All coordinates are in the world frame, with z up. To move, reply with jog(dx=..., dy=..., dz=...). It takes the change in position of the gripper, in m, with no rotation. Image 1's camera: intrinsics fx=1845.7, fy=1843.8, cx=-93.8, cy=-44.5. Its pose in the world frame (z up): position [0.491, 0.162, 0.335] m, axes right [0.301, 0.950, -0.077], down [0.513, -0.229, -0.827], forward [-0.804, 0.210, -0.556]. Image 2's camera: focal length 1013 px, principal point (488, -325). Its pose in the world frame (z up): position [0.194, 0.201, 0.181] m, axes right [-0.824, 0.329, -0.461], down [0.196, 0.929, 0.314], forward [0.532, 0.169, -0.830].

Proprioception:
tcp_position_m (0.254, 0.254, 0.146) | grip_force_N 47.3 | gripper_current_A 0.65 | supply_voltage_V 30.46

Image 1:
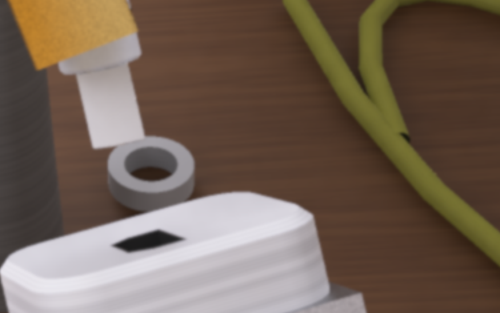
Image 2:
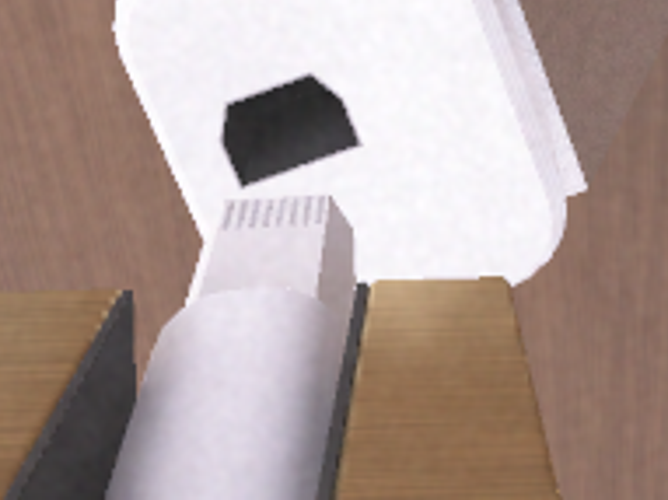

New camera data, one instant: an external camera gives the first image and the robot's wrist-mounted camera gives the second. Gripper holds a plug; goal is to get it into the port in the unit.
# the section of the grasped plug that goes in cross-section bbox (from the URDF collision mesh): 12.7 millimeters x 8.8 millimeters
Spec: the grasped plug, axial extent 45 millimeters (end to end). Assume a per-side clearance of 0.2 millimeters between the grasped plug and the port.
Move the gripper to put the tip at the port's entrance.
jog(dx=0.011, dy=0.000, dz=-0.014)
